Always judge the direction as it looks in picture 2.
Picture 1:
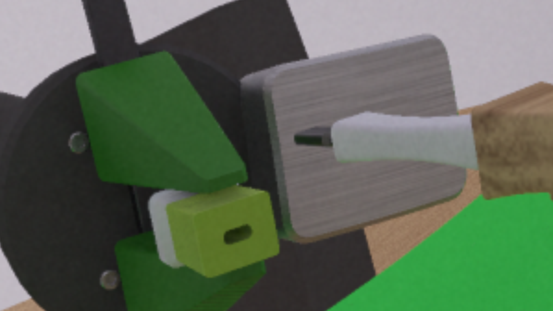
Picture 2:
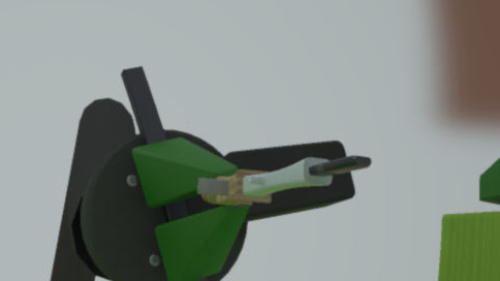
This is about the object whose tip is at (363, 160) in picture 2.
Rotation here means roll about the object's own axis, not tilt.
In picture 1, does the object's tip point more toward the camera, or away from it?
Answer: Away
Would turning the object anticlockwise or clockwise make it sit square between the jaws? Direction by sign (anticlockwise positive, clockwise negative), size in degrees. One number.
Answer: 18.5
